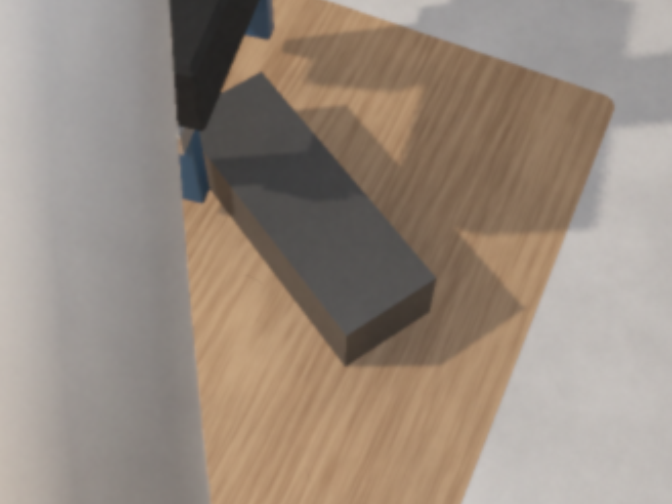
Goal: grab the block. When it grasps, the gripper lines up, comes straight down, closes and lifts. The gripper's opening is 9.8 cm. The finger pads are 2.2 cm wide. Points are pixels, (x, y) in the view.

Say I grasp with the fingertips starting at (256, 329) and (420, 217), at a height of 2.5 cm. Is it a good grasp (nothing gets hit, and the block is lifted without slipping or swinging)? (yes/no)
yes
